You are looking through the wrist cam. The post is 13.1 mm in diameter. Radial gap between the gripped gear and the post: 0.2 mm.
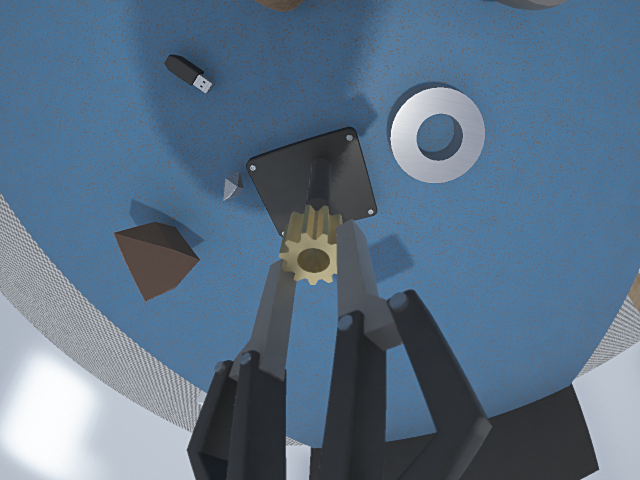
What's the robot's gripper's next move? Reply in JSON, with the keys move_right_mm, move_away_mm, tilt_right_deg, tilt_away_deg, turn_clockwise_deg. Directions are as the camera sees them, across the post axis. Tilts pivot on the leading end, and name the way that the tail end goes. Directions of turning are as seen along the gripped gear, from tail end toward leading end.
{"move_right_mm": 0.0, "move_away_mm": -0.1, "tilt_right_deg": 0, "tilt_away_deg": 0, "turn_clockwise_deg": 0}
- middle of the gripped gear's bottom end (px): [315, 230]
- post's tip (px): [317, 208]
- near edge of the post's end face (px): [318, 197]
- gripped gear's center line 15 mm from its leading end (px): [314, 251]
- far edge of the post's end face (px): [316, 219]
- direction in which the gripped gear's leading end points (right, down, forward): [0.04, -0.61, 0.79]

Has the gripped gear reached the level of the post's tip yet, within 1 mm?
no
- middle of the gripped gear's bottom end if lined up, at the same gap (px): [315, 230]
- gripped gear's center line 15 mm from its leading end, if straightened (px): [314, 251]
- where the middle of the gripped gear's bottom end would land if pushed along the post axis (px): [317, 208]
